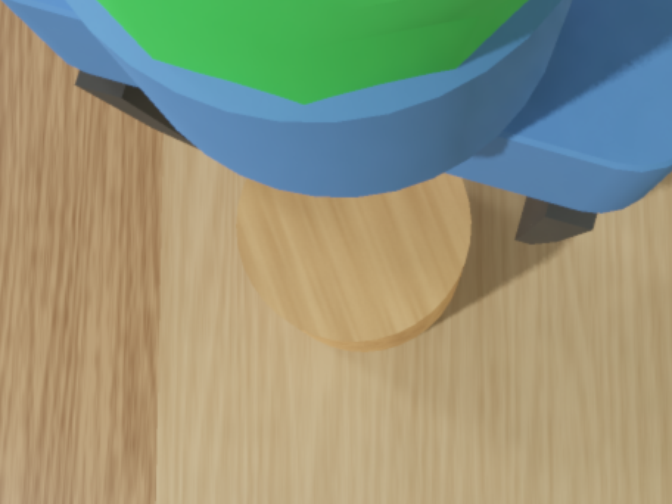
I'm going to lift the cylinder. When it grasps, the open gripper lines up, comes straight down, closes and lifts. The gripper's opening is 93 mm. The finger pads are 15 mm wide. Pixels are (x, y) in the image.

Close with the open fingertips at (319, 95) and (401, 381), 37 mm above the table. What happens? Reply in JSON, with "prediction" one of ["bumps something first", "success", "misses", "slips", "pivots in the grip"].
{"prediction": "success"}
